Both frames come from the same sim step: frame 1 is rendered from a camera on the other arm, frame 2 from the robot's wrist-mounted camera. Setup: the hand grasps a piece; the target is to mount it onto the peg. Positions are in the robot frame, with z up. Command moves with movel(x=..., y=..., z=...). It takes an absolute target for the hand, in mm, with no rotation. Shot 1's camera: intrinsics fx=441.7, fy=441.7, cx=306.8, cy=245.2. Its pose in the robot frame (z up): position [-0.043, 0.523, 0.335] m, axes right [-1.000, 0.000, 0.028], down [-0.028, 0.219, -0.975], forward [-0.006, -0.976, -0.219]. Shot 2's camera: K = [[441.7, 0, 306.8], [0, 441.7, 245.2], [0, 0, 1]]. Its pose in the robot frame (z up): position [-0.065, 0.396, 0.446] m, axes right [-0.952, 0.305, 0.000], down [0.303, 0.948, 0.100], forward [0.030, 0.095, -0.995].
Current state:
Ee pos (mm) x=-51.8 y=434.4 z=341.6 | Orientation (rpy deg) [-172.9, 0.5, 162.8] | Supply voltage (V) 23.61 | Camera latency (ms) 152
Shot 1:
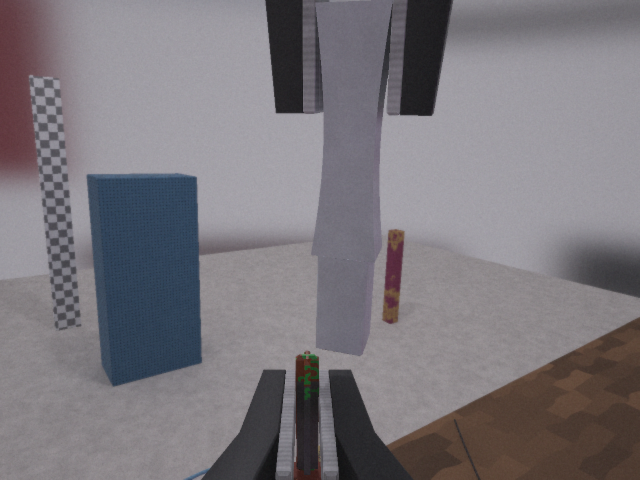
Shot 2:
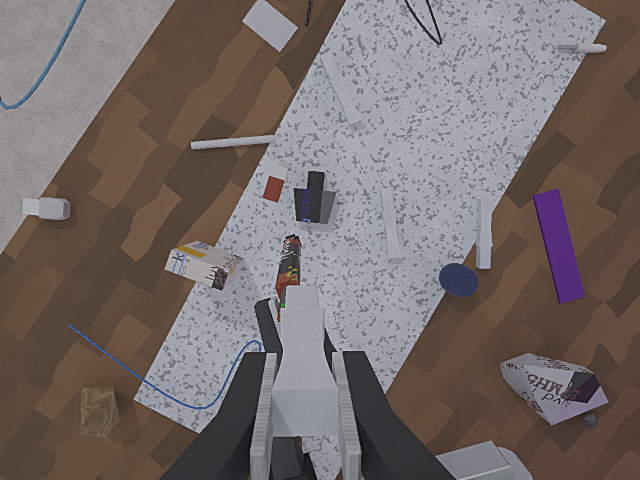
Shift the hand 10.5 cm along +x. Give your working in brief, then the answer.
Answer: Now at x=-51.8 y=434.4 z=341.6
Move by x=105.0 y=0.0 z=0.0
x: -51.8 + 105.0 = 53.2
y: 434.4 + 0.0 = 434.4
z: 341.6 + 0.0 = 341.6
Answer: movel(x=53.2, y=434.4, z=341.6)
